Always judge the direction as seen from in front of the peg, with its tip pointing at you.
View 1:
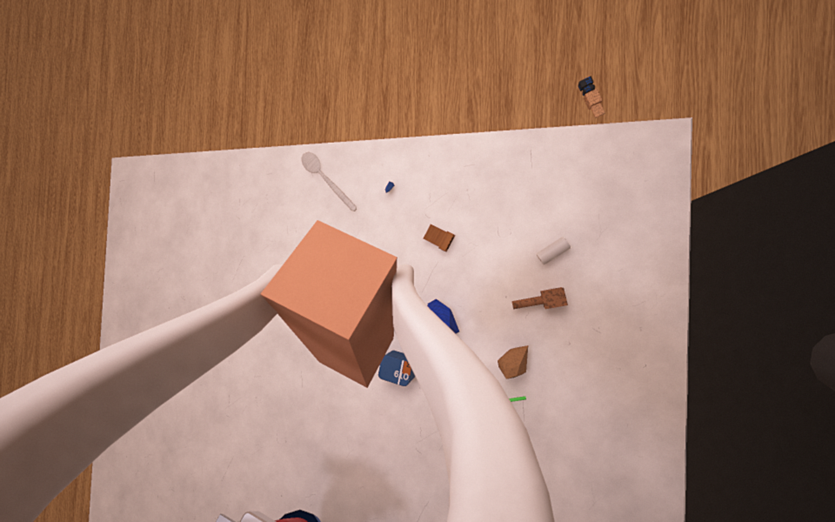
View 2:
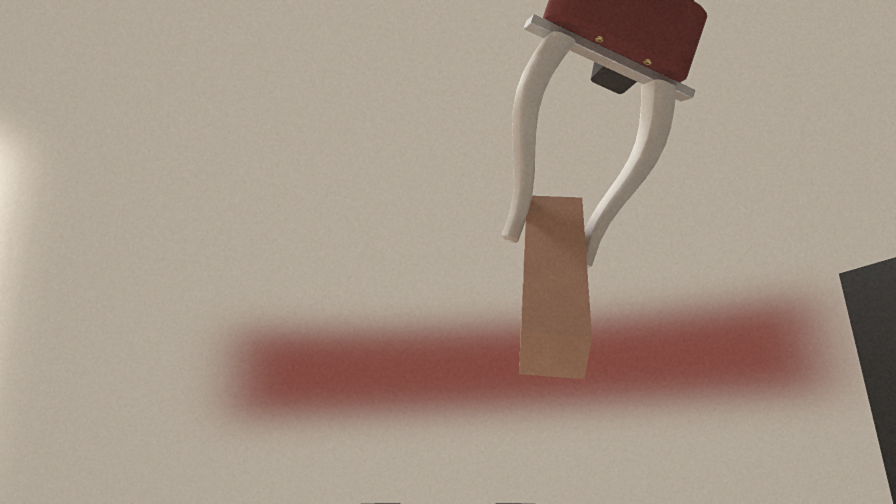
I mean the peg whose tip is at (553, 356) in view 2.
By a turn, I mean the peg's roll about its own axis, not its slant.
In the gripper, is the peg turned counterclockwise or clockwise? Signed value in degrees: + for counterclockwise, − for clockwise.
+26

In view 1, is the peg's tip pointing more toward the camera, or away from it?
away
